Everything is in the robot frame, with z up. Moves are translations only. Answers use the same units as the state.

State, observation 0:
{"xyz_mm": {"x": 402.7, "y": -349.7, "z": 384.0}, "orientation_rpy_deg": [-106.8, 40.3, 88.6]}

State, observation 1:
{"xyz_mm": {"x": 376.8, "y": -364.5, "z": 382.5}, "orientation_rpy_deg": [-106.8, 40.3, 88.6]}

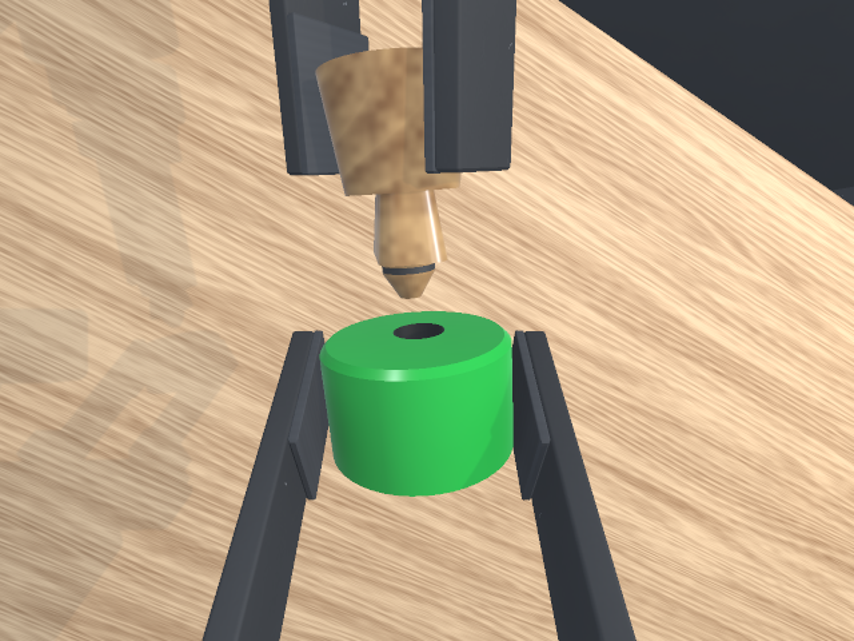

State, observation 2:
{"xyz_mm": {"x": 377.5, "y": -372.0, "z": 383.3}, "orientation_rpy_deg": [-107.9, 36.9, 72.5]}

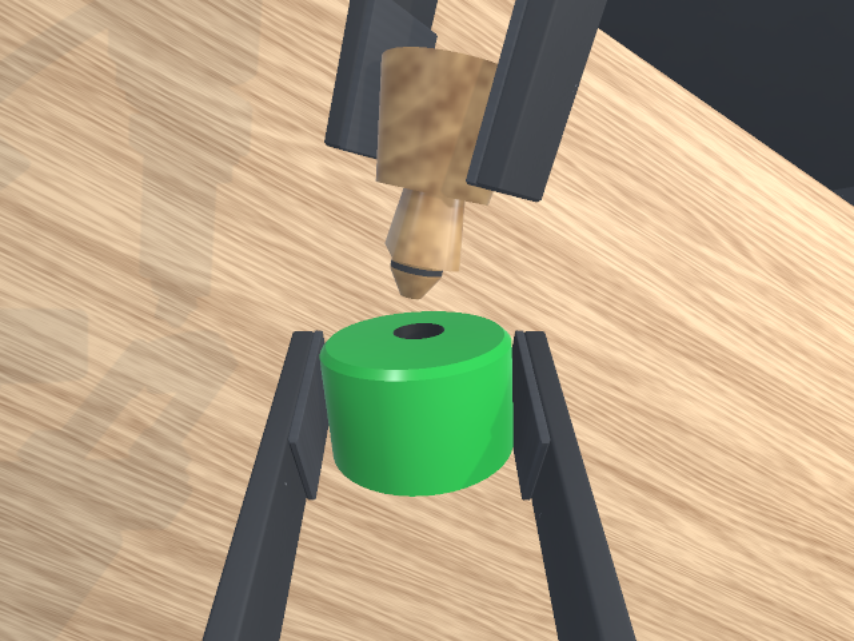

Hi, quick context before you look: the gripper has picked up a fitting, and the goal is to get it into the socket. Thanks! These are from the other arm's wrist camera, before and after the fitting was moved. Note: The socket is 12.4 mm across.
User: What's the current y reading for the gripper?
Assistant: -372.0
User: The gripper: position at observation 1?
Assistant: {"x": 376.8, "y": -364.5, "z": 382.5}
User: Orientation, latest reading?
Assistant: [-107.9, 36.9, 72.5]
